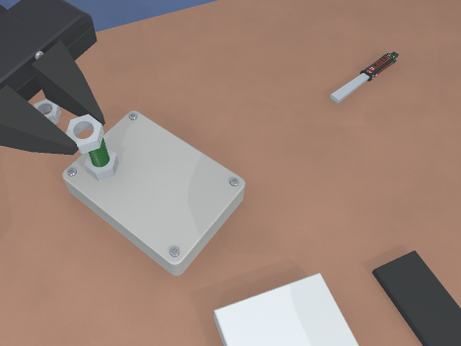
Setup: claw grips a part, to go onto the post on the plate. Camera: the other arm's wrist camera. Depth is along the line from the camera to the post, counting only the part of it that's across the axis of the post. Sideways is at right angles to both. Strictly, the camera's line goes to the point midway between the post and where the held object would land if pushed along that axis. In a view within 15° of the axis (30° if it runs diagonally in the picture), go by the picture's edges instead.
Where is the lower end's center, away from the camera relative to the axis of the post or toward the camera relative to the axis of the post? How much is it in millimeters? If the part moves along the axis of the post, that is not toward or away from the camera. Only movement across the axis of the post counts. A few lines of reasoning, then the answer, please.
Lower end at (86, 138), post at (94, 141)
Gap along the axis ≈ 7.1 mm
Pushed straight on, it lands at (89, 146)
Its miss has a component of 2.7 px toward the camera
Scale that way ≈ 1.51 px/mm
Offset = 2.7 / 1.51 = 1.8 mm
So: 1.8 mm toward

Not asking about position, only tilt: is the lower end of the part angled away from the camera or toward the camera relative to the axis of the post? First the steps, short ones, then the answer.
Lower end at (86, 138)
10 mm back along its center line: (82, 128)
If it were straight, that would be at (82, 126)
The difference has a component of 2.2 px toward the camera
At about 1.56 px/mm, that's 2.2 / 1.56 = 1.4 mm
Its tail end leans asin(1.4 / 10) = 8° that way, so its lower end points away from the camera
So: away
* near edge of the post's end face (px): (97, 148)
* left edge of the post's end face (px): (85, 144)
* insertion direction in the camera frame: [0.05, 0.61, 0.79]
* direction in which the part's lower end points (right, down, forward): [0.03, 0.49, 0.87]
